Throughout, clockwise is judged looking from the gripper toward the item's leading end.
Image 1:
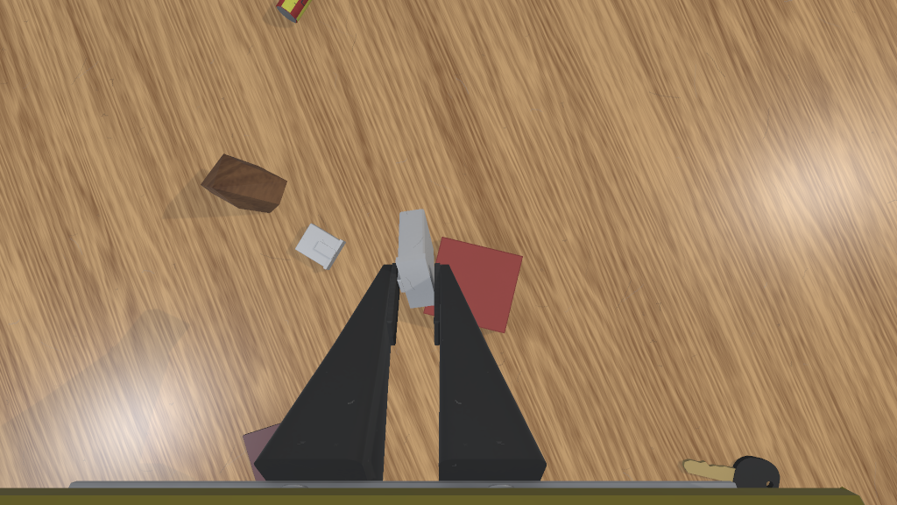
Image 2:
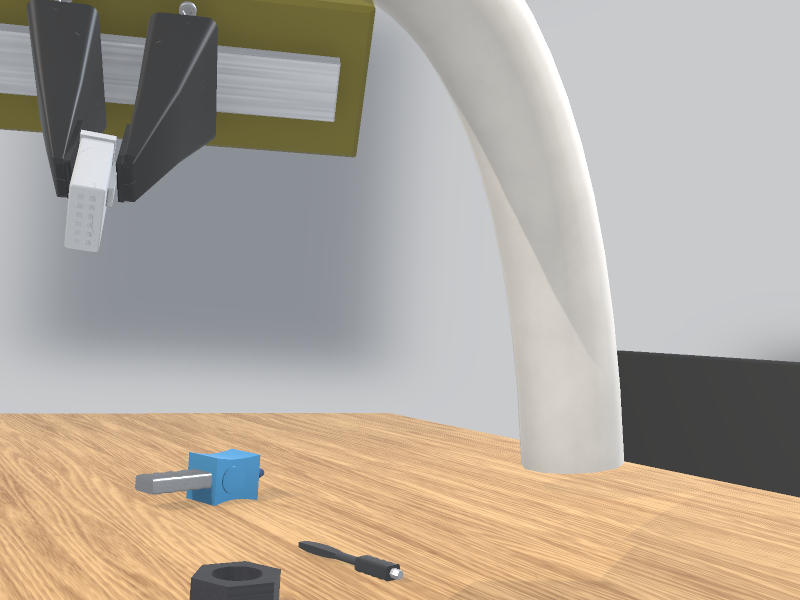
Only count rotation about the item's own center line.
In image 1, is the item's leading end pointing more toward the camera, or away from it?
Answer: away
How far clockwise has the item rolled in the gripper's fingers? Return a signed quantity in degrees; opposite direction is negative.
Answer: -9
